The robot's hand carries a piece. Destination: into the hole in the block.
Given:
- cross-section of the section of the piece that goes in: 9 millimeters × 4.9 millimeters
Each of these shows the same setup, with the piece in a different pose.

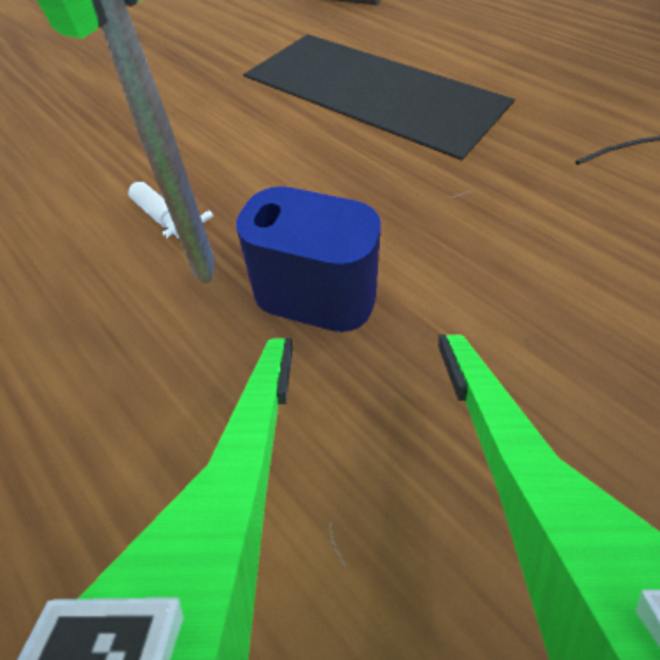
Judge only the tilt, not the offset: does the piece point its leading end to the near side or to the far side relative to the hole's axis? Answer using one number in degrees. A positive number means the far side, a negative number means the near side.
0.0
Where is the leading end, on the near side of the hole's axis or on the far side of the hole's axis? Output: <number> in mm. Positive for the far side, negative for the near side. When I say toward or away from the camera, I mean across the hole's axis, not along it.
-26
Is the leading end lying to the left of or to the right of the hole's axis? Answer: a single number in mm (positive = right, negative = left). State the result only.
-21
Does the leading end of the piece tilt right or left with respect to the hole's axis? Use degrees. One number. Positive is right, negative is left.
0.0
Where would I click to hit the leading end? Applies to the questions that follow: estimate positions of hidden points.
(207, 275)
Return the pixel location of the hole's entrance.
(267, 215)

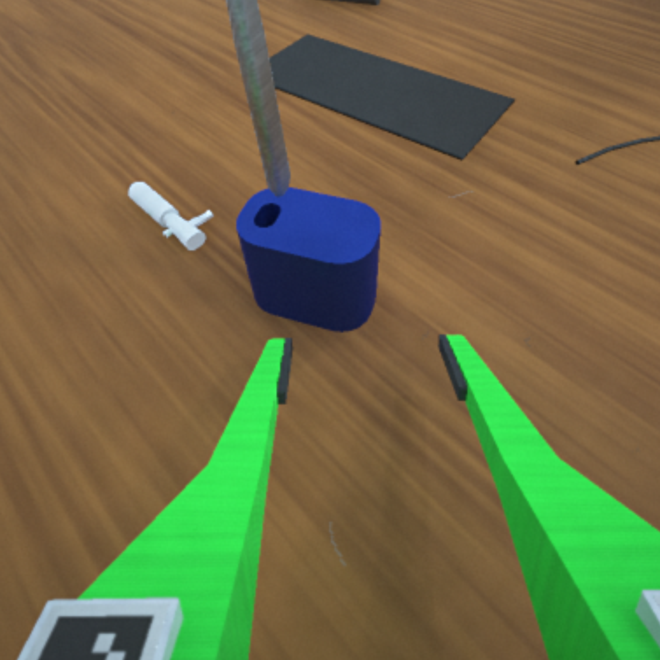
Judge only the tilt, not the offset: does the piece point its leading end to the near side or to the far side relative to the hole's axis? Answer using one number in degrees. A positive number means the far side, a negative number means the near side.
-2.2
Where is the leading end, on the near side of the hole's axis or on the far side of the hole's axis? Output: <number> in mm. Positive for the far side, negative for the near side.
-3
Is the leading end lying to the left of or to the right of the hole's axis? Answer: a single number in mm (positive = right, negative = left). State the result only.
5
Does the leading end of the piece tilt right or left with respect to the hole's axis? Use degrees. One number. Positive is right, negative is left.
2.8
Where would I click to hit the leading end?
(281, 191)
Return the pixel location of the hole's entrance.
(267, 215)
